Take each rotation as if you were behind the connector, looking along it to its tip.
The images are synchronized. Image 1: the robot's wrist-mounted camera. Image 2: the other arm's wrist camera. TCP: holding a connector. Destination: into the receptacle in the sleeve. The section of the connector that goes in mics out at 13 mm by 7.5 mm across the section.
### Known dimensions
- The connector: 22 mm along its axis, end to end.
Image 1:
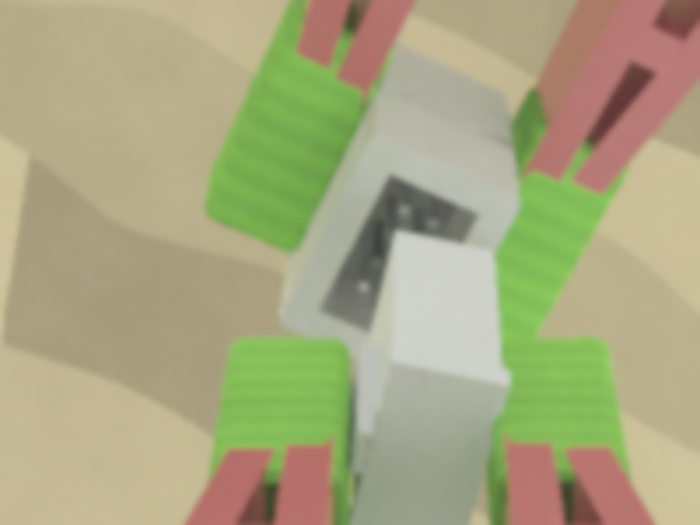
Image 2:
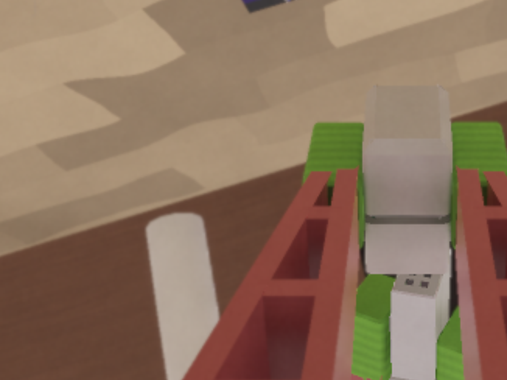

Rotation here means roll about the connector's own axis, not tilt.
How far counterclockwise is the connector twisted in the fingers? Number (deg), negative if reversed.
-13
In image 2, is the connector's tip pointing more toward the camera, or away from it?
toward
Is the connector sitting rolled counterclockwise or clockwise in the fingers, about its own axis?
clockwise
